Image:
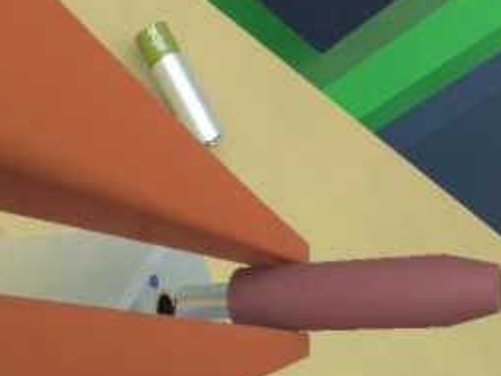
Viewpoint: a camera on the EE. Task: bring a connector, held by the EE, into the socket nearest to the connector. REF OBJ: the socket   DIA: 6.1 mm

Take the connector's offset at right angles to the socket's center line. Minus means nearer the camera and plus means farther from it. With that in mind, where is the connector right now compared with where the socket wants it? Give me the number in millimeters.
-2.9 mm

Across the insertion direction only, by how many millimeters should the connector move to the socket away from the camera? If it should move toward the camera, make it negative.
+2.9 mm

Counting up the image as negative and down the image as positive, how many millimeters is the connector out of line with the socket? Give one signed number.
-1.3 mm

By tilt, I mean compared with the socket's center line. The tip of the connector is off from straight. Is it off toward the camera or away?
away

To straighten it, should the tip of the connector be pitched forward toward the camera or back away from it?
The tip should be pitched forward toward the camera.

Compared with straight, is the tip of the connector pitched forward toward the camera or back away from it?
The tip is pitched back away from the camera.
